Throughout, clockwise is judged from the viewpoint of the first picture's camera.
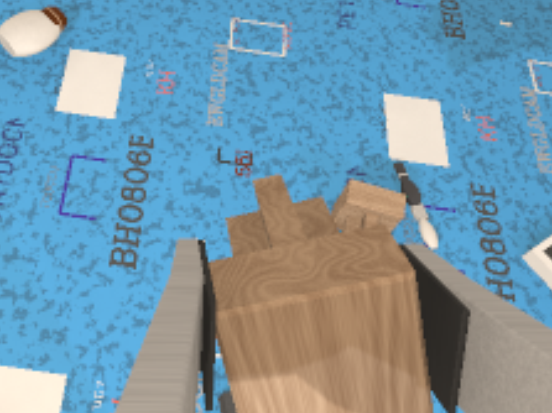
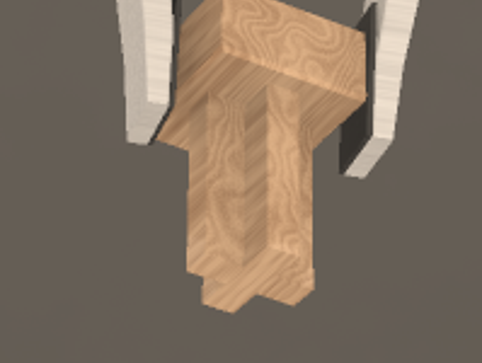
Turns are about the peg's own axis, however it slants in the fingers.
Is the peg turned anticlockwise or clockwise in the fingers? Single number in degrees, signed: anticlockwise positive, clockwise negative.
+15.8

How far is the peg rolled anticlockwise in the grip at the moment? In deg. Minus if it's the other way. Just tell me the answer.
+15.8
